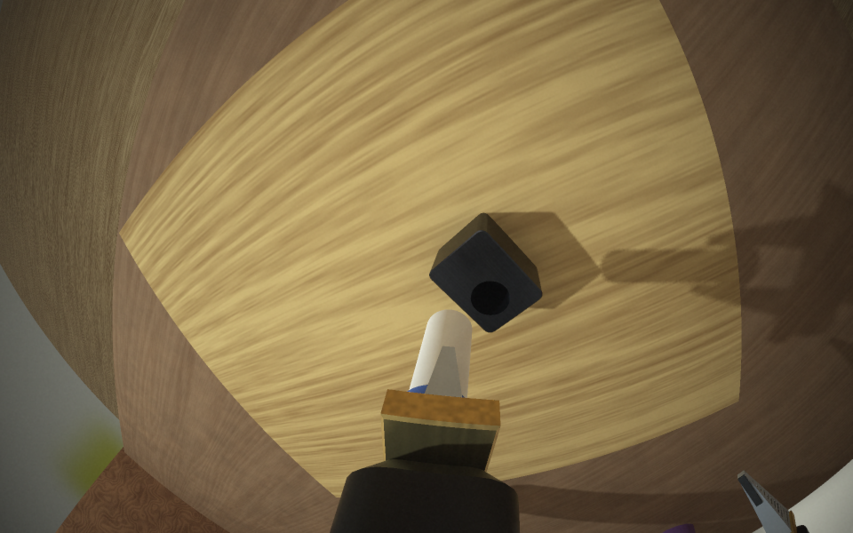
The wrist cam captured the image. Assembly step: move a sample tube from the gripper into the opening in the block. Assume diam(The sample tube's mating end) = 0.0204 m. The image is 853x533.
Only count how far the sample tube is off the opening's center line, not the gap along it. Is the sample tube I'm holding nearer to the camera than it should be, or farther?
It's nearer than it should be.
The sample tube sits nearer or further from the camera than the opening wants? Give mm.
Nearer, 5 mm.
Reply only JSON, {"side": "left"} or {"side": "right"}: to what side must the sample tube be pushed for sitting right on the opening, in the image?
{"side": "right"}
